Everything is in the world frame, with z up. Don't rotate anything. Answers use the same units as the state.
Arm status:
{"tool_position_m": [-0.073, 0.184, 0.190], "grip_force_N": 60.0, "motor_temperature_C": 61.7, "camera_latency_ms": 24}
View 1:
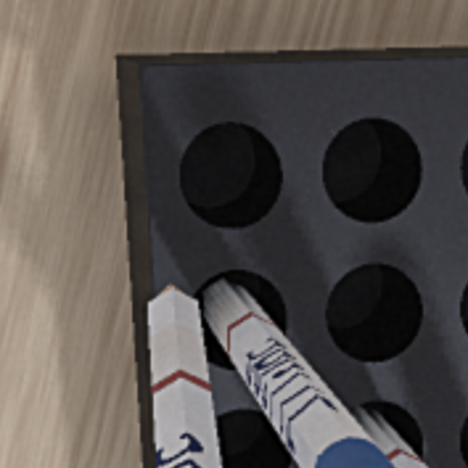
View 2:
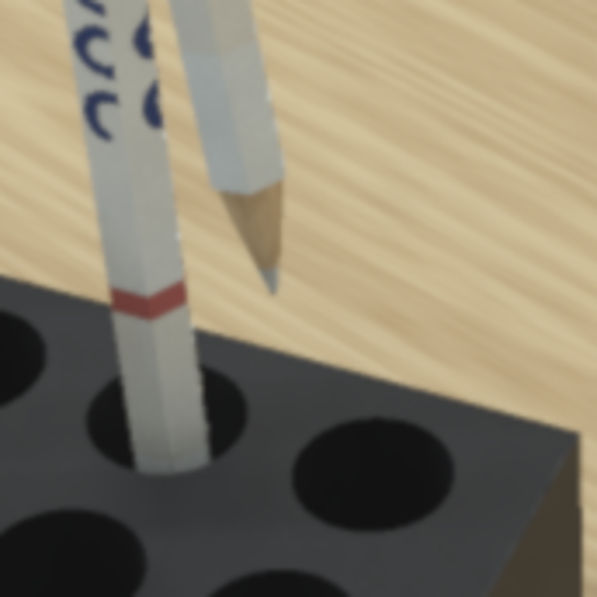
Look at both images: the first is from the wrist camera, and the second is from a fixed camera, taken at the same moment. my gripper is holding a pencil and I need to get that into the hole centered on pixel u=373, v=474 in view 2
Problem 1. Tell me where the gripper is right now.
[-0.073, 0.184, 0.190]
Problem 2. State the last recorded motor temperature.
61.7 C
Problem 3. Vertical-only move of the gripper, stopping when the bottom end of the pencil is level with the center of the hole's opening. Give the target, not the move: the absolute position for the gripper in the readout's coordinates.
[-0.073, 0.184, 0.181]
